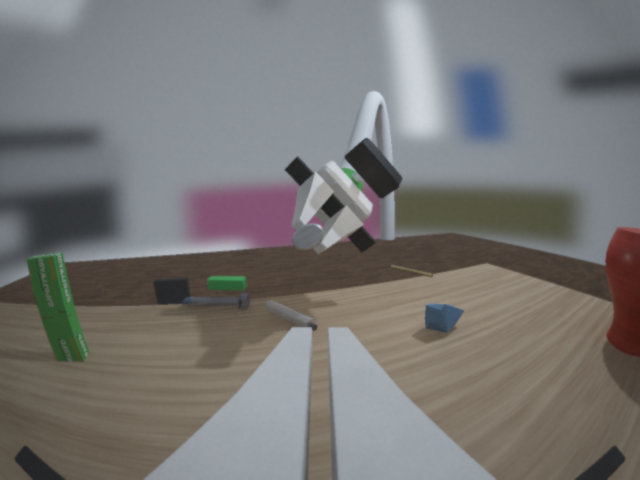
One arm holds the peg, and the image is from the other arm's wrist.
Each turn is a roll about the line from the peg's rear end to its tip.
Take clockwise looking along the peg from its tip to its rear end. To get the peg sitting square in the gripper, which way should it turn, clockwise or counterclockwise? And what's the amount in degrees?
15.4 degrees counterclockwise
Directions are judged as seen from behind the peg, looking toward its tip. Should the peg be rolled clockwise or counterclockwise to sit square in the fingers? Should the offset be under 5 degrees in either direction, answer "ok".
clockwise
